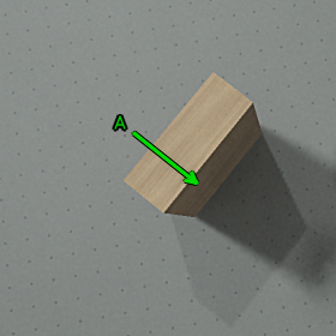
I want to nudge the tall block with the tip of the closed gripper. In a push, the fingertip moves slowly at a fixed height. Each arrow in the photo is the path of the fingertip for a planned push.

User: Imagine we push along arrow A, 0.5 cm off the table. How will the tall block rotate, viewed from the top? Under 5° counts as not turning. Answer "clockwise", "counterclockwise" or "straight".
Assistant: counterclockwise
